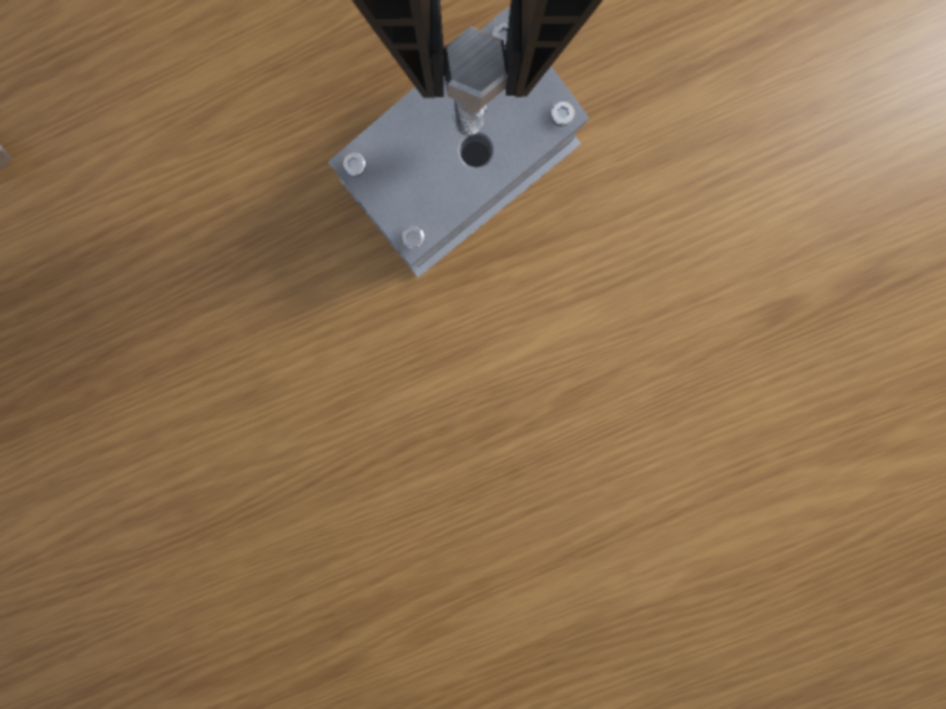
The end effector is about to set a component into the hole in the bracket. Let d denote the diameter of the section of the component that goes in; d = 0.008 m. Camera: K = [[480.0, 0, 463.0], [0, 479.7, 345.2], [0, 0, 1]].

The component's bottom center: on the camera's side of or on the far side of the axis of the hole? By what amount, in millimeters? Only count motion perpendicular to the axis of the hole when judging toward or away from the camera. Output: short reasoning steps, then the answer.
Bottom at (468, 120), hole at (475, 150)
Gap along the axis ≈ 11.5 mm
Pushed straight in, it lands at (467, 134)
Its miss has a component of 15.5 px away from the camera
Scale that way ≈ 3.7 px/mm
Offset = 15.5 / 3.7 = 4.2 mm
=> 4.2 mm to the far side
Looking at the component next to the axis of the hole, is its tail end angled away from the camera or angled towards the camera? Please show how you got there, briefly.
Bottom at (468, 120)
20 mm back along its center line: (473, 81)
If it were straight, that would be at (468, 89)
The difference has a component of 8.7 px away from the camera
At about 4.89 px/mm, that's 8.7 / 4.89 = 1.8 mm
Its tail end leans asin(1.8 / 20) = 5° that way, so its bottom points towards the camera
=> away
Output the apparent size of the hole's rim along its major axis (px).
33
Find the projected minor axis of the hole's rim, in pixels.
32
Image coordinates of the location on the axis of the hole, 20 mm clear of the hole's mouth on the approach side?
(477, 127)
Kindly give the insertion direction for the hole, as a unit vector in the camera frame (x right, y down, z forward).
[0.01, -0.13, 0.99]
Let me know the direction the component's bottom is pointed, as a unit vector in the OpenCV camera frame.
[-0.05, -0.04, 1.00]
